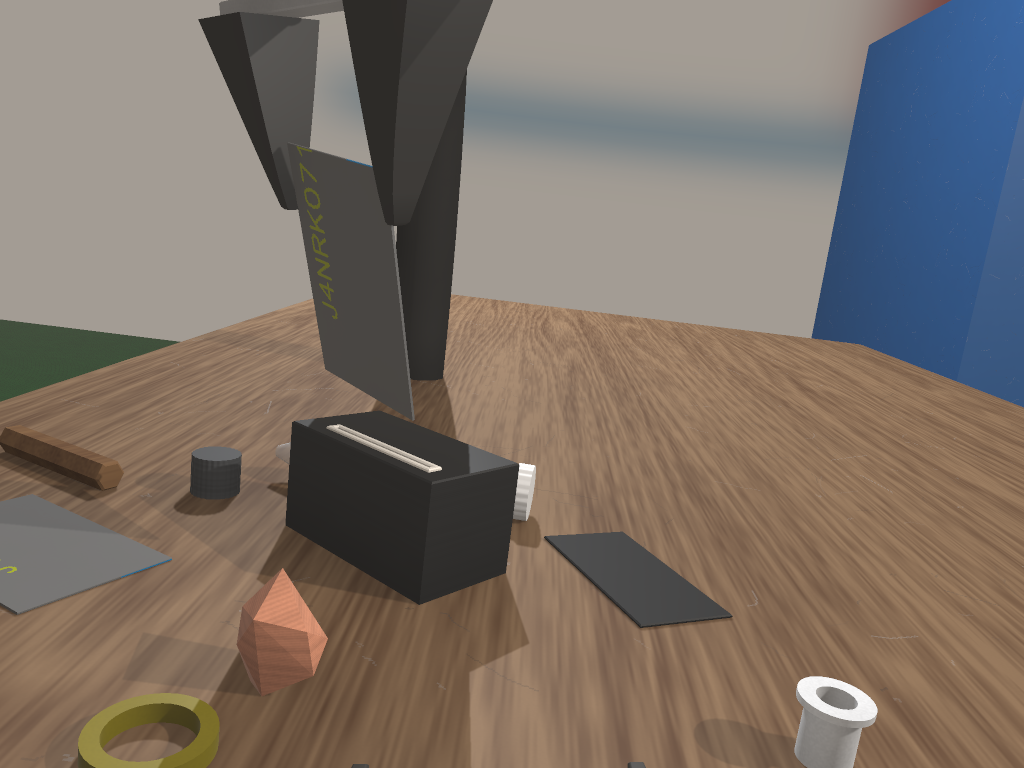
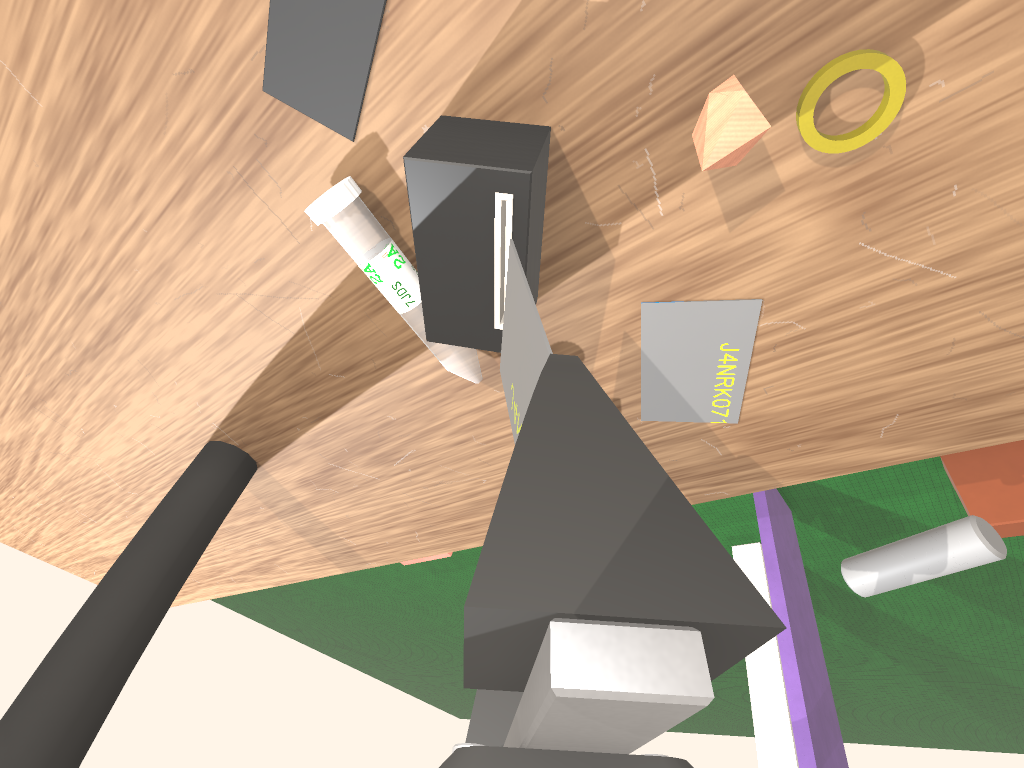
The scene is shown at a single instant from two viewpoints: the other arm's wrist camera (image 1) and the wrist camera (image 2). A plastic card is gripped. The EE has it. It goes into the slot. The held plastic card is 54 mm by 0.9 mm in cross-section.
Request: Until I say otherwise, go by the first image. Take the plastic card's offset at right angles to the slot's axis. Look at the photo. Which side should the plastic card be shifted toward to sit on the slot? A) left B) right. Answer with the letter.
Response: B
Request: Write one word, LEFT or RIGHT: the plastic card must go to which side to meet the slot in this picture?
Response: RIGHT
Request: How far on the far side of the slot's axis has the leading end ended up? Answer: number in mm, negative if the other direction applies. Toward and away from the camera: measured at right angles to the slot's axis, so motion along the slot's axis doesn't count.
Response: 0
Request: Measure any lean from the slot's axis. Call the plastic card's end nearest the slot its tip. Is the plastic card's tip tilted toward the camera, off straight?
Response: No.
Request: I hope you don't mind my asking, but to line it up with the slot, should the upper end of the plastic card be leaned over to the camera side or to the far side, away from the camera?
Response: Far side
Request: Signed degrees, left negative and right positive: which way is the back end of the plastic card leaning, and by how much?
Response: -11°
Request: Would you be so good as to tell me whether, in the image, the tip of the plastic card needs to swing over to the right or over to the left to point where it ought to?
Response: It needs to swing 11° over to the left.
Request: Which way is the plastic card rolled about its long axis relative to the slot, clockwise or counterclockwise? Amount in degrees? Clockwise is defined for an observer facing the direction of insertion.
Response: clockwise, 3°
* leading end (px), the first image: [367, 393]
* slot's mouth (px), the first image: [381, 445]
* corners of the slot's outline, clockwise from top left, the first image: [336, 427], [339, 426], [431, 465], [428, 466]
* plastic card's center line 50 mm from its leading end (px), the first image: [349, 264]
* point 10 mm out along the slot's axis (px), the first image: [383, 419]
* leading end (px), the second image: [505, 310]
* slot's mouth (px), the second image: [502, 270]
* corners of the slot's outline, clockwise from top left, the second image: [500, 202], [505, 203], [503, 325], [499, 324]
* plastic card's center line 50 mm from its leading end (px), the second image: [529, 402]
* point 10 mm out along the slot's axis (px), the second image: [496, 284]
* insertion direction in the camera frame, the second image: [0.19, -0.70, 0.69]
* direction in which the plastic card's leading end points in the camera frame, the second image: [-0.15, -0.63, 0.76]
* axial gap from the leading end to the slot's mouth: 19 mm
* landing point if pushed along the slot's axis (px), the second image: [515, 280]
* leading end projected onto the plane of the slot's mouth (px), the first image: [363, 444]
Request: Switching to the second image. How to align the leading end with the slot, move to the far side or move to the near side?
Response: near side
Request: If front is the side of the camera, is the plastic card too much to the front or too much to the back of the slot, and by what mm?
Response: Too much to the back, 2 mm.
